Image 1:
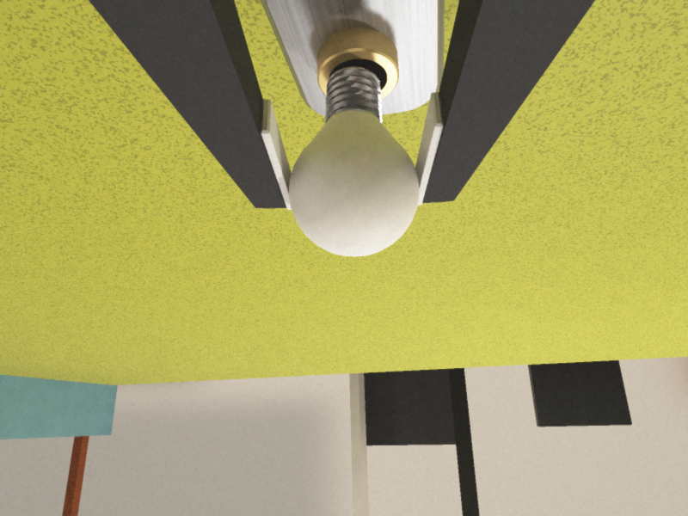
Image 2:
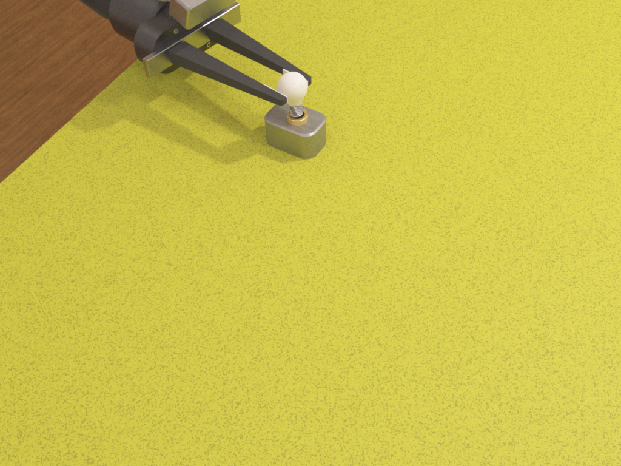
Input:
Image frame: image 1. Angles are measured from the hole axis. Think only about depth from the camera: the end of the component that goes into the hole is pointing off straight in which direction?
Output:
Away from the camera

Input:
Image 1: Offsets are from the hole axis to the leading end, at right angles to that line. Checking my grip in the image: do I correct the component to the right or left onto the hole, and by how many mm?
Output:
Right, 1.1 mm
